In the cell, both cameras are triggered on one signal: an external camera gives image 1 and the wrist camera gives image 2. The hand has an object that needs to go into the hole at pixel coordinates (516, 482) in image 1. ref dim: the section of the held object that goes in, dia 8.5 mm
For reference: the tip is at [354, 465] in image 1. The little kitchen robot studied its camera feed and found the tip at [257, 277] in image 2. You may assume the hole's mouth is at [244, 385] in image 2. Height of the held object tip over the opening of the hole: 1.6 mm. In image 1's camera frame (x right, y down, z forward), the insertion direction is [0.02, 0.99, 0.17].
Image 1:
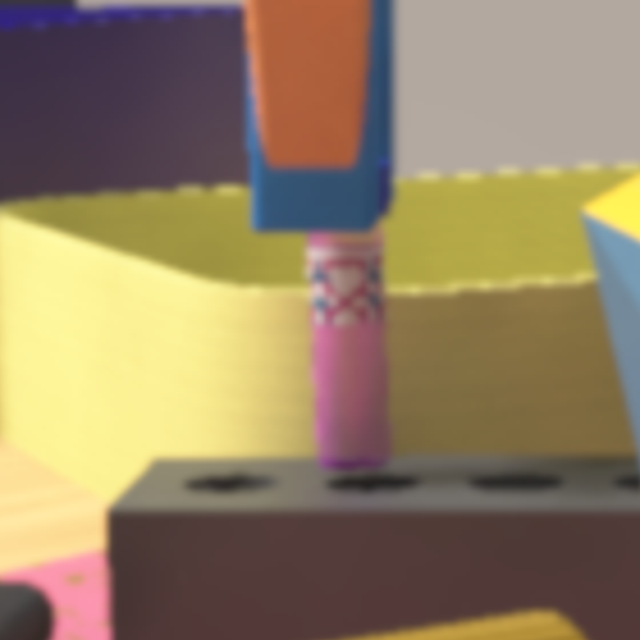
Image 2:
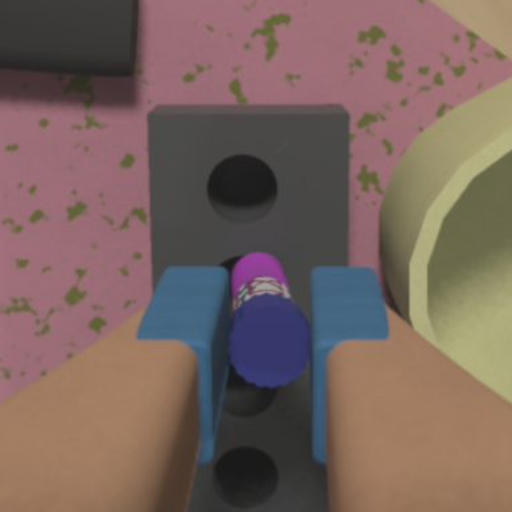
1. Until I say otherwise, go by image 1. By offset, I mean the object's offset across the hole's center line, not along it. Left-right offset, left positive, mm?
18.5 mm

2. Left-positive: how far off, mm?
18.5 mm

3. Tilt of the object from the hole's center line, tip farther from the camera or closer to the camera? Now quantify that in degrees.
closer, 3 deg

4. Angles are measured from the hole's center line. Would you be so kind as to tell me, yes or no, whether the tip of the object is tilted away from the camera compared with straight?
No

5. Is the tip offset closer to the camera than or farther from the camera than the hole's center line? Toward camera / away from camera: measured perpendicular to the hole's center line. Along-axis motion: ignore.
farther

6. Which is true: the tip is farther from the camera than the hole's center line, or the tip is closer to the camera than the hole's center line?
farther
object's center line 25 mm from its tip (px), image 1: [346, 248]
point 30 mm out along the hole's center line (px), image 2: [241, 470]
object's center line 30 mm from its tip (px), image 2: [268, 335]
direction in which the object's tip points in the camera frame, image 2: [-0.09, -0.17, 0.98]
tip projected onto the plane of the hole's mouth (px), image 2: [257, 274]
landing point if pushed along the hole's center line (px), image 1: [354, 479]

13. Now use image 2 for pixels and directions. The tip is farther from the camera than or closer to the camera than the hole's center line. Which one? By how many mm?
closer, 18.9 mm

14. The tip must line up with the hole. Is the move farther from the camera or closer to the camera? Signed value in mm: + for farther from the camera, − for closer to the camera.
18.9
